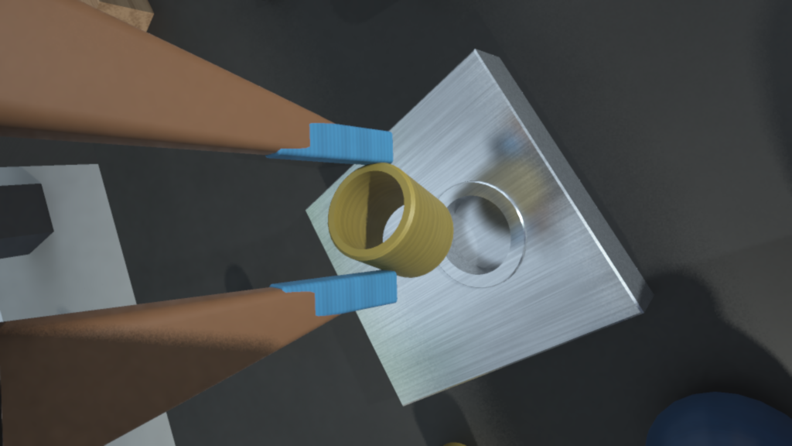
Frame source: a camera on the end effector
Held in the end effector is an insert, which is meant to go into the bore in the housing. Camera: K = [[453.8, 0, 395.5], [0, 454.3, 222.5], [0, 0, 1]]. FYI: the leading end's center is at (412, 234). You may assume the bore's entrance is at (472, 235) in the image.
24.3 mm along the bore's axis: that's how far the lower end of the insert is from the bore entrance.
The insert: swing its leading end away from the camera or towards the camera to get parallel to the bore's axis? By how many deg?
Towards, 14 degrees
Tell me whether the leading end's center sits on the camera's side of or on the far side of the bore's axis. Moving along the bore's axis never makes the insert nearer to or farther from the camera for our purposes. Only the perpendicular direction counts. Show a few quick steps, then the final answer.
Leading end at (412, 234), bore at (472, 235)
Gap along the axis ≈ 24.3 mm
Pushed straight in, it lands at (450, 224)
Its miss has a component of 17.5 px away from the camera
Scale that way ≈ 2.42 px/mm
Offset = 17.5 / 2.42 = 7.2 mm
Final answer: Far side
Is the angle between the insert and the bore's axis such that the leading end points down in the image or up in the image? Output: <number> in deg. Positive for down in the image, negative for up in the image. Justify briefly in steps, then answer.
Leading end at (412, 234)
20 mm back along its center line: (381, 217)
If it were straight, that would be at (373, 245)
The difference has a component of 24.5 px up in the image
At about 3.48 px/mm, that's 24.5 / 3.48 = 7.0 mm
Its rear end leans asin(7.0 / 20) = 20° that way, so its leading end points down in the image
Final answer: 20
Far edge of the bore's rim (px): (440, 245)
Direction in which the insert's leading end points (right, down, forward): [0.48, 0.27, 0.84]
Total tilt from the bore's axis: 25 degrees
